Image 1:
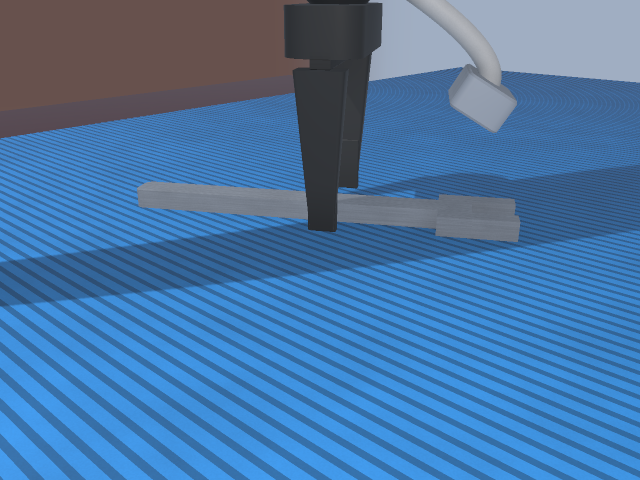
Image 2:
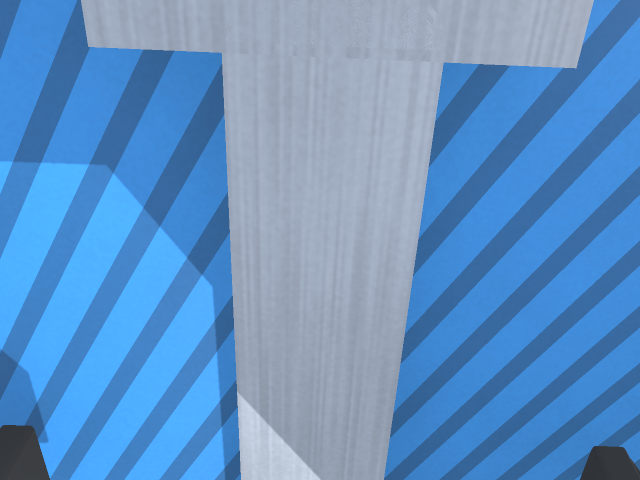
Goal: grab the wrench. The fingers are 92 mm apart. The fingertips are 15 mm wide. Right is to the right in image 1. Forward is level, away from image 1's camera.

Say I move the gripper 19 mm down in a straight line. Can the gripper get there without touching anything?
No
